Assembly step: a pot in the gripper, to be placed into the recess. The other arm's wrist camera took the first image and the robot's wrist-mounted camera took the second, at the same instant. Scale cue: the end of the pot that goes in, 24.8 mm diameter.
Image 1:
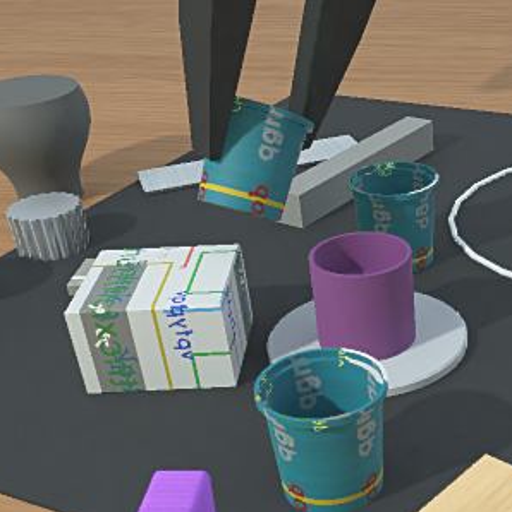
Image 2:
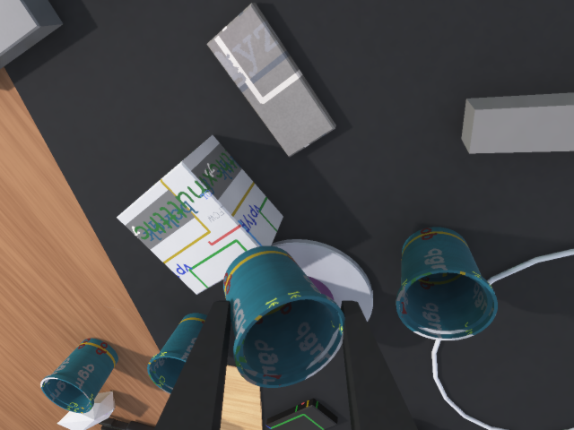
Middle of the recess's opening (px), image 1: [360, 253]
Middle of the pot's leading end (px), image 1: [239, 210]
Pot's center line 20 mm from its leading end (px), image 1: [254, 144]
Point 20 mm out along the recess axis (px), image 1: [354, 187]
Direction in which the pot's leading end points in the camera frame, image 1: [-0.25, 0.96, 0.12]
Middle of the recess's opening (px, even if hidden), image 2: [289, 348]
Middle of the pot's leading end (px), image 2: [260, 278]
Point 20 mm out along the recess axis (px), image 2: [278, 394]
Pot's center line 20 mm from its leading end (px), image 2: [280, 318]
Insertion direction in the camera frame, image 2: [0.21, -0.50, 0.84]
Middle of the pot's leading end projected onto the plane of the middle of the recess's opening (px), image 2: [265, 265]
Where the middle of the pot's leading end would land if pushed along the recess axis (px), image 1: [242, 231]
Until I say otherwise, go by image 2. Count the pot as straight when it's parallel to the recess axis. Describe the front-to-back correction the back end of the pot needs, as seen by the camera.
Leaning away from the camera
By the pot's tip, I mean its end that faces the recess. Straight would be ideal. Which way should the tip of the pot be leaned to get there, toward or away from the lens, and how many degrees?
Toward the lens, 12°
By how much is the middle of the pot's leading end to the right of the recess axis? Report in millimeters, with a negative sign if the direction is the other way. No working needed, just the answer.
-18
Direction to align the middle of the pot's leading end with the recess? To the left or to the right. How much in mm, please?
18 mm right
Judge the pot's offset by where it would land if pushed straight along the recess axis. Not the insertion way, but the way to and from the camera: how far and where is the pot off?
37 mm too close to the camera
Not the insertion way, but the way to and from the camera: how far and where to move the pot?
37 mm farther from the camera
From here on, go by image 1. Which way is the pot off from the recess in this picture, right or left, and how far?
Left, 33 mm
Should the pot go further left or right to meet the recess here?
right
